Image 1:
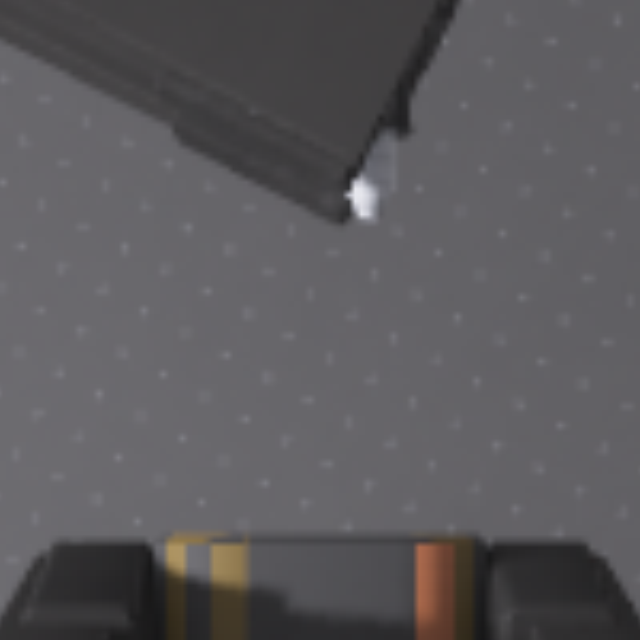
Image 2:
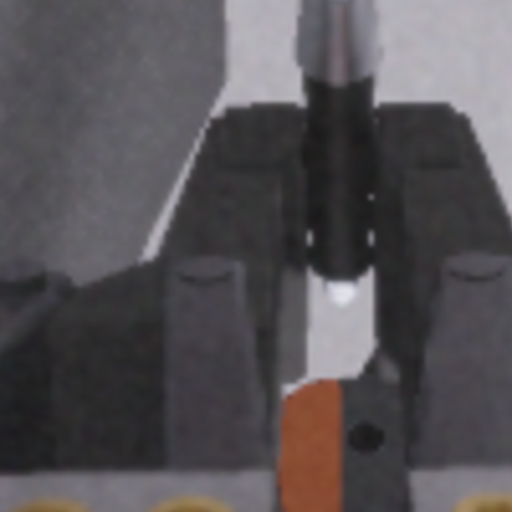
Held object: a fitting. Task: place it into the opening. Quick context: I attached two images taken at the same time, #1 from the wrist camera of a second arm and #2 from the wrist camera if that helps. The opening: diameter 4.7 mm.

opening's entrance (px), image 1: (371, 535)
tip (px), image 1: (370, 218)
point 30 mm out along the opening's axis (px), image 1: (371, 200)
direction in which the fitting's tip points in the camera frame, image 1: [0.00, 1.00, 0.05]
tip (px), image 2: (341, 299)
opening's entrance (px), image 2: (365, 437)
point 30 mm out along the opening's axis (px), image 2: (366, 292)
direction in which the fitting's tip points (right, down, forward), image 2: [0.00, 0.69, 0.72]
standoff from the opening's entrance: 29 mm
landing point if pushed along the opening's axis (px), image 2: (342, 437)
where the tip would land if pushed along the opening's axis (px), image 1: (369, 535)

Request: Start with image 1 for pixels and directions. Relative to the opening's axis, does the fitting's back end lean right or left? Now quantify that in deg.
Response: Can't tell exactly from this view: somewhere between 21° left and 7° right. A closer look or another angle would help.

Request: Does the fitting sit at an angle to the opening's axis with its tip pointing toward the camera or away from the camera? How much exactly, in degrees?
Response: Can't tell exactly from this view: probably between 9° toward and 24° away. I'd look again from closer, or from another side.

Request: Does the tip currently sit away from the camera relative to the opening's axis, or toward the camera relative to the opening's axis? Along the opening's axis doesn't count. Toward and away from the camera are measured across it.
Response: away

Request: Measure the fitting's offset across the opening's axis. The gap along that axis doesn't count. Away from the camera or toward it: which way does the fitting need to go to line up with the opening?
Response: toward

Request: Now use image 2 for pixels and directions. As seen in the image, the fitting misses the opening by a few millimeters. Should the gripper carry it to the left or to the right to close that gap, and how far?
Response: To the right, 3 mm

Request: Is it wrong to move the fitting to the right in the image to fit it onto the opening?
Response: No
